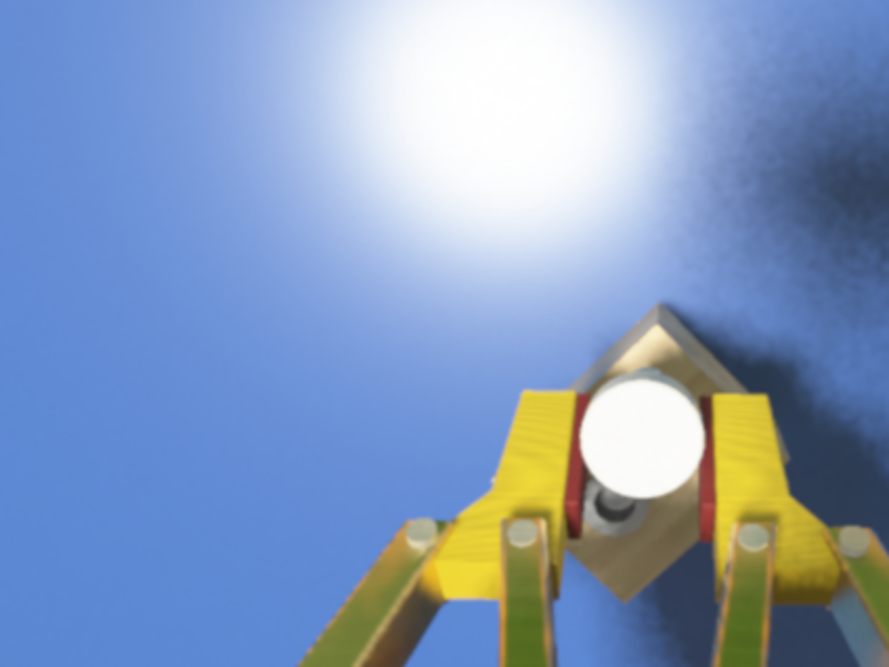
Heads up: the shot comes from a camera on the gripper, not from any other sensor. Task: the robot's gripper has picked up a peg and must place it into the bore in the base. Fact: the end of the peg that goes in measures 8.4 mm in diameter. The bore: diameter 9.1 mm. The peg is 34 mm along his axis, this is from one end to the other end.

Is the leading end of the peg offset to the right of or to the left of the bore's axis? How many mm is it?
3.4 mm right
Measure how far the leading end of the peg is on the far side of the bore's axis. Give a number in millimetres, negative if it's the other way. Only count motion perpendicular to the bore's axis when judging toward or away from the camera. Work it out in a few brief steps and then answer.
Tip at (647, 387), bore at (614, 503)
Gap along the axis ≈ 8.4 mm
Pushed straight in, it lands at (648, 376)
Its miss has a component of 130.4 px nearer to the camera
Scale that way ≈ 4.46 px/mm
Offset = 130.4 / 4.46 = 29.2 mm
Answer: -29.2
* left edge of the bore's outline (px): (593, 501)
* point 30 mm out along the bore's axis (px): (604, 566)
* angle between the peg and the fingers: 28°
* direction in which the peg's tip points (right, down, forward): [0.00, -0.25, 0.97]
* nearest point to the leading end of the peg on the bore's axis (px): (612, 519)
